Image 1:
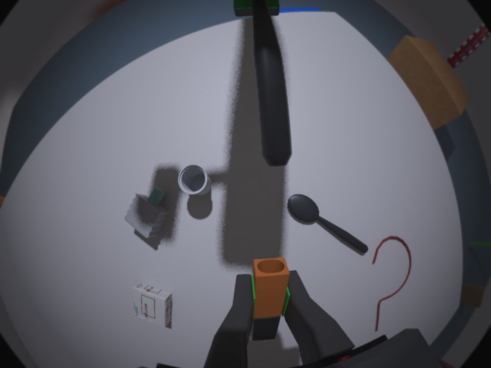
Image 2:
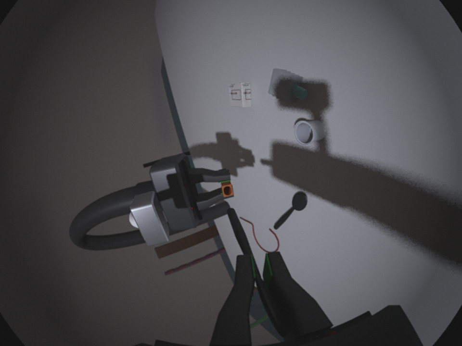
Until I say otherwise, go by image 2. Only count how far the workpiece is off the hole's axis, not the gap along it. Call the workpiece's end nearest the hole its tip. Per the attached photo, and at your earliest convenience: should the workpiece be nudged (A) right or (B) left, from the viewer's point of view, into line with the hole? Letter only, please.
A
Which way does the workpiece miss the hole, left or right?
left
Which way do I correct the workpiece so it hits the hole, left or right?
right
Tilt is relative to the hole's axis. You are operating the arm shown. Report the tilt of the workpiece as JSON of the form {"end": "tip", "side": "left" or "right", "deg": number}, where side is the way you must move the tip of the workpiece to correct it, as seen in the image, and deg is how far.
{"end": "tip", "side": "right", "deg": 4}
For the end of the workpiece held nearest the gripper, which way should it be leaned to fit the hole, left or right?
left
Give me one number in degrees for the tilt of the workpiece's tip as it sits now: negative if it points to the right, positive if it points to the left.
+4°
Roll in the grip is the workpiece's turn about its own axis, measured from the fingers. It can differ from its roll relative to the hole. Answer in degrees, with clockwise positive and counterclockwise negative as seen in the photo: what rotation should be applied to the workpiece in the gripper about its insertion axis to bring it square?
+20°
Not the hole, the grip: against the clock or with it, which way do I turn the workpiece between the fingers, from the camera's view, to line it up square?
with
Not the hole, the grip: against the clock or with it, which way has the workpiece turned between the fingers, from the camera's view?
against
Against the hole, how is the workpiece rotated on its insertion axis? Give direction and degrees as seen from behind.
Anticlockwise 11°
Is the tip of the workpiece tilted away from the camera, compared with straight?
Yes
